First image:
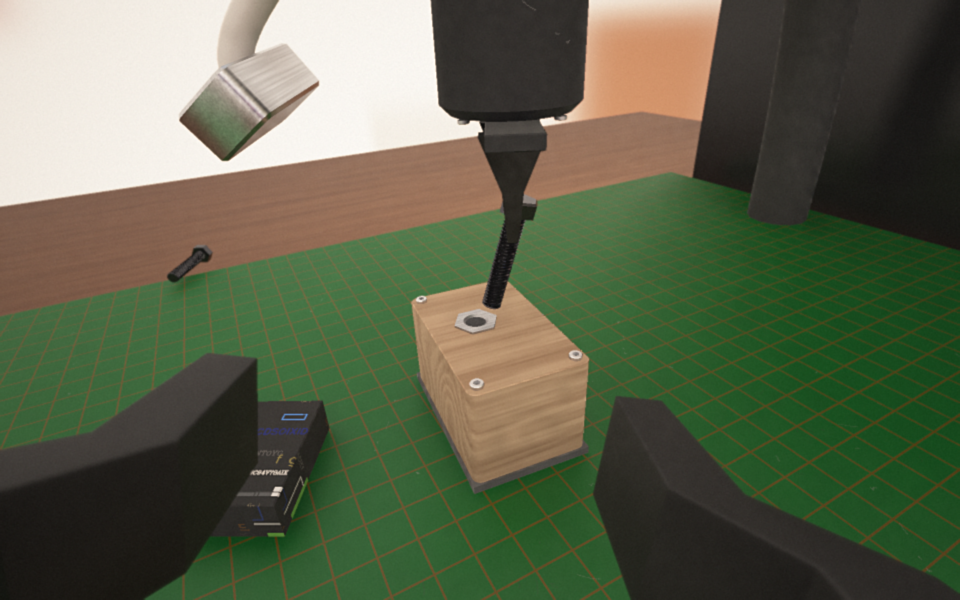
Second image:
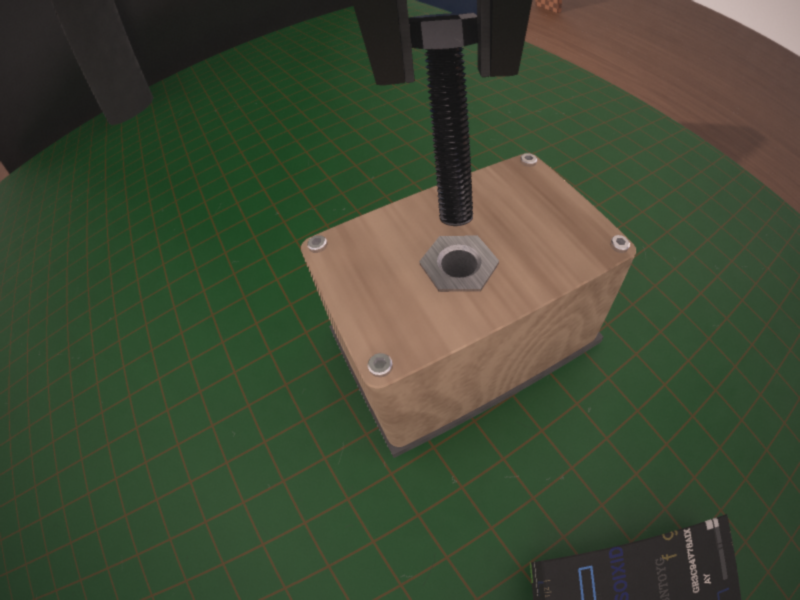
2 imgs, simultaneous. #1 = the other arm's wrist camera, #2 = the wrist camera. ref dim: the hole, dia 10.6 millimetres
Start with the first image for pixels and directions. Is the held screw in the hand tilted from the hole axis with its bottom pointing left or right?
left

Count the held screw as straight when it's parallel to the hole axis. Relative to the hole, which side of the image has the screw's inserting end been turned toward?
Left

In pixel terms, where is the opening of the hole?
(475, 320)

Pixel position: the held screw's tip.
(491, 304)

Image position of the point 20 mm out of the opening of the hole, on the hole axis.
(474, 285)

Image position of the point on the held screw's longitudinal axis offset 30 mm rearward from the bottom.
(506, 250)

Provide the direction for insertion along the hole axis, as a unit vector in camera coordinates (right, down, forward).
[0.05, 0.87, 0.48]

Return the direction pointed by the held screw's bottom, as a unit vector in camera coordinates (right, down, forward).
[-0.22, 0.85, 0.47]

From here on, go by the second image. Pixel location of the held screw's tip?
(456, 218)

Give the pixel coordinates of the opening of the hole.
(459, 260)

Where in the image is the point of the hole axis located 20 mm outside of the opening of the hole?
(459, 210)

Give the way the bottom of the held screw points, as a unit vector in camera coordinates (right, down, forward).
[0.12, 0.77, 0.62]

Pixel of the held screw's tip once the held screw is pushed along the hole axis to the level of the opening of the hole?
(456, 240)

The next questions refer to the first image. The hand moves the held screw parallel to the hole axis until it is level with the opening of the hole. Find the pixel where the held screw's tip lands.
(491, 320)

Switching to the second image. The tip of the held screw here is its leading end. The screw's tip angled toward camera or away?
toward

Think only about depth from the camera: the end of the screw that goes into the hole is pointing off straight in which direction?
Toward the camera
